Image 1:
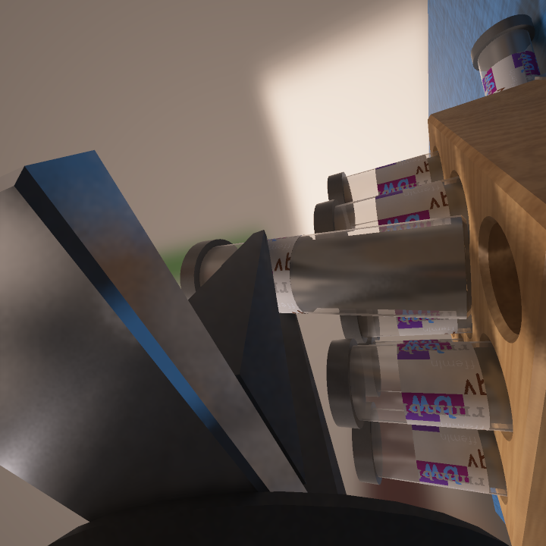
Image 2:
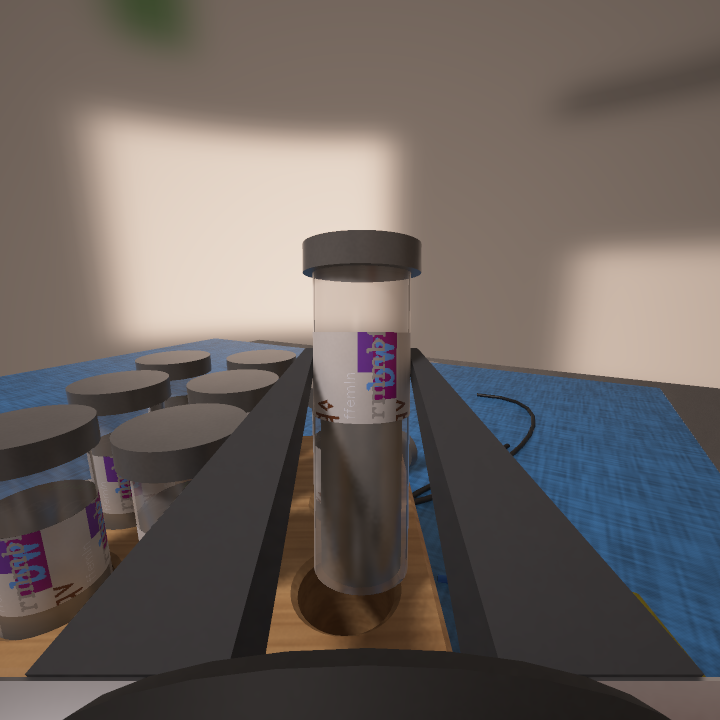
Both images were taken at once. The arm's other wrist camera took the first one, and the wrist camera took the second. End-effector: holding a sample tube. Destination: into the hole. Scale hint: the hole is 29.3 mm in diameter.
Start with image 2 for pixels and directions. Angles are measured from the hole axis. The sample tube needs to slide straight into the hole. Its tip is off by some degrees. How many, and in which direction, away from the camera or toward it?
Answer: 9 degrees, toward the camera.

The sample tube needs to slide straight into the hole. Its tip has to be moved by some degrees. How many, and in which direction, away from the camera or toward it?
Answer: 9 degrees, away from the camera.

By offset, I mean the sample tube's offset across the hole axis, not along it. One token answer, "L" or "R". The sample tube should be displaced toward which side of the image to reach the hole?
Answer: L

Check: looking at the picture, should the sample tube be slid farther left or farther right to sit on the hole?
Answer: Farther left

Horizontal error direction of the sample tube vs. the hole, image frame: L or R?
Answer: R
